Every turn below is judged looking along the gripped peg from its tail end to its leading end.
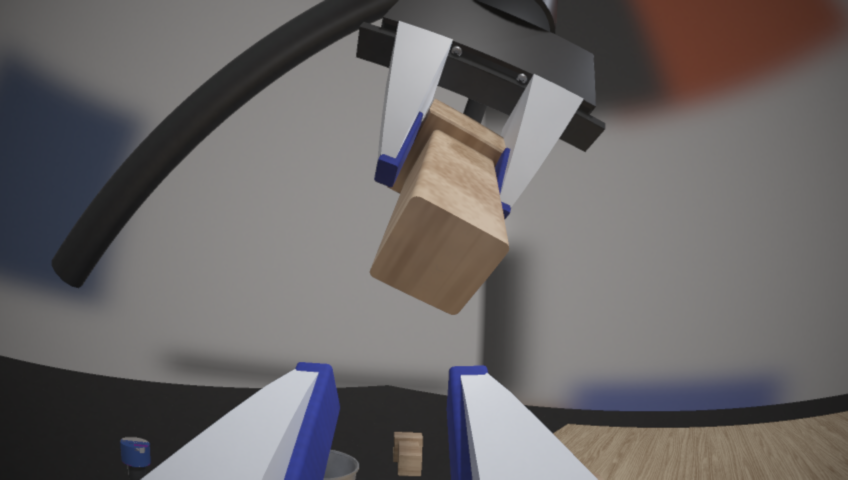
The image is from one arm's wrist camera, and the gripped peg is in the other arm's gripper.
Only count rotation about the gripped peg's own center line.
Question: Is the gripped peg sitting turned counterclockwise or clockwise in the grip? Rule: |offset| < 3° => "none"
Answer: counterclockwise
